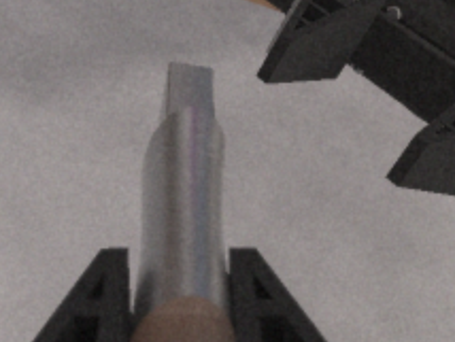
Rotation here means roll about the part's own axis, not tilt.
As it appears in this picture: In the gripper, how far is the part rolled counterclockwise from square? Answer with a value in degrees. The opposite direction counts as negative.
-10

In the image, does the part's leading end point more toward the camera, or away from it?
away

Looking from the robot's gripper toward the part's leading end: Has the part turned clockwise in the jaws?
yes

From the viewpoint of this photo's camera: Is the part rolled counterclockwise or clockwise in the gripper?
clockwise
